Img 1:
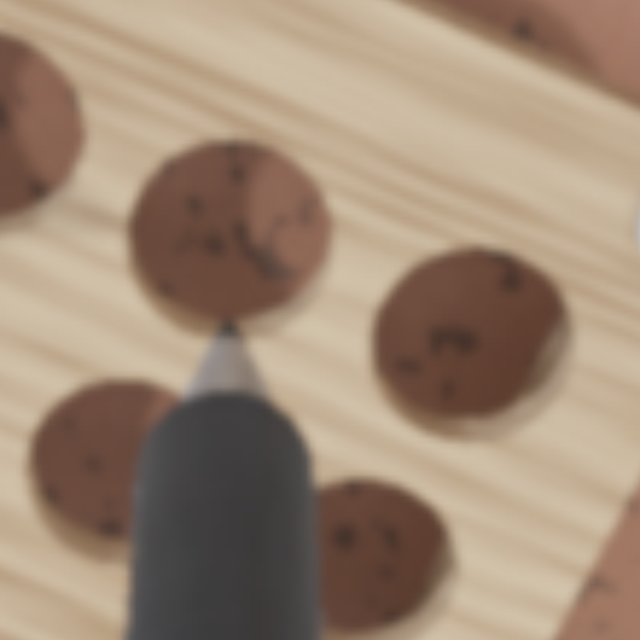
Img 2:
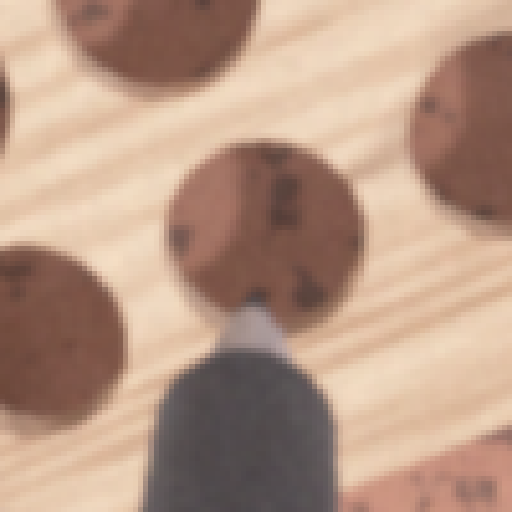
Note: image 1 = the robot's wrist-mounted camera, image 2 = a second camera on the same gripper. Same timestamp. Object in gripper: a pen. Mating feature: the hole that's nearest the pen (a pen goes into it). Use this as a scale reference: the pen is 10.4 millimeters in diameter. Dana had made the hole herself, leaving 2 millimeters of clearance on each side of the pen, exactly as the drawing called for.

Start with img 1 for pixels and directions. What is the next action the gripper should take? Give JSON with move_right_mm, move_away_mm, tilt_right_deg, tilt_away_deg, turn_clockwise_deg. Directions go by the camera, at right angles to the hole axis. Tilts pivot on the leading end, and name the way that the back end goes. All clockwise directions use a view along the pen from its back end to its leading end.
{"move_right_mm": 0.0, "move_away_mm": -0.7, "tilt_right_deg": 0, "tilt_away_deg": 0, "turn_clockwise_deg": 0}
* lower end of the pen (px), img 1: (228, 327)
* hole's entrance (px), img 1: (229, 242)
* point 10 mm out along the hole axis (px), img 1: (229, 290)
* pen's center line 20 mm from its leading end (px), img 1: (226, 443)
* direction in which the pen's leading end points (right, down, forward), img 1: [0.02, -0.52, 0.85]
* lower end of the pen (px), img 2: (253, 301)
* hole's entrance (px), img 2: (265, 242)
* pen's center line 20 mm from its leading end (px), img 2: (246, 407)
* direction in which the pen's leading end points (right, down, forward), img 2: [0.00, -0.47, 0.88]
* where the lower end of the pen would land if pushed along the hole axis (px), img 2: (257, 235)
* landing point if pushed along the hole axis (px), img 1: (230, 252)
